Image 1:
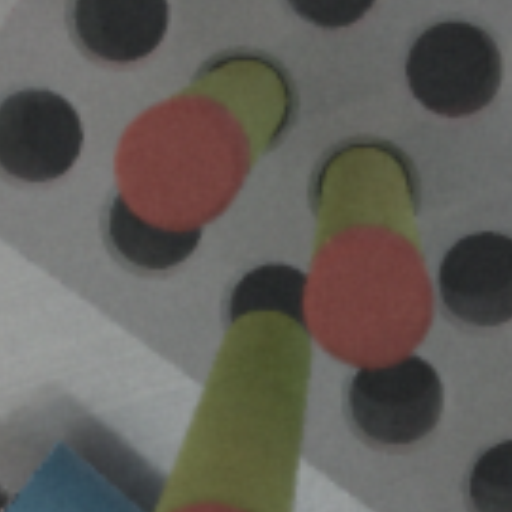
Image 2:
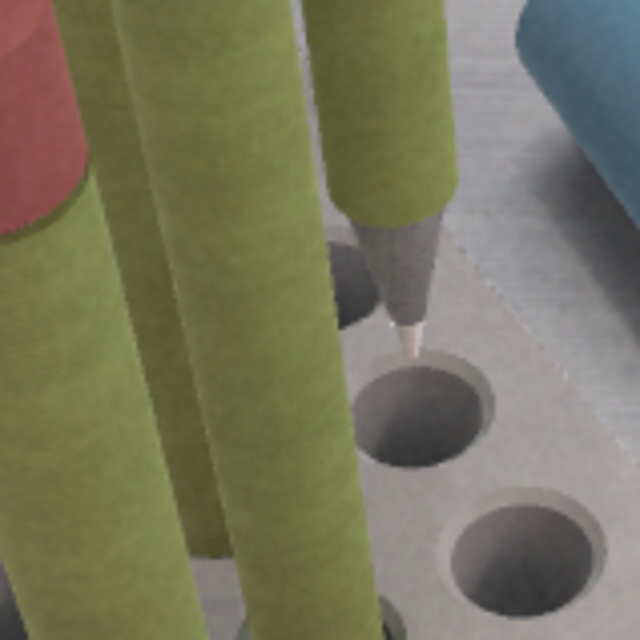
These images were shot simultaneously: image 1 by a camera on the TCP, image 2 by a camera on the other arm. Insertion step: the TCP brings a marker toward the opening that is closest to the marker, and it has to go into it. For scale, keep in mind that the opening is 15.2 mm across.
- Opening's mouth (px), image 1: [275, 311]
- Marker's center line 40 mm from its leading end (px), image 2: [380, 67]
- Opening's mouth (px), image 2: [414, 408]
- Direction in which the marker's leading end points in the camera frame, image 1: [0.09, -0.09, 0.99]
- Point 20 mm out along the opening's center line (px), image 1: [270, 334]
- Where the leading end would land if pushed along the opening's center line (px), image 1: [275, 316]
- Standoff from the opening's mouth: 8.2 mm
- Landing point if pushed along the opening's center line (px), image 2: [417, 403]
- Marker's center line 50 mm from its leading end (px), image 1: [256, 392]
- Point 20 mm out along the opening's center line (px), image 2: [400, 281]
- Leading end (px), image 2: [412, 353]
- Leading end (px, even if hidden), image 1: [273, 325]
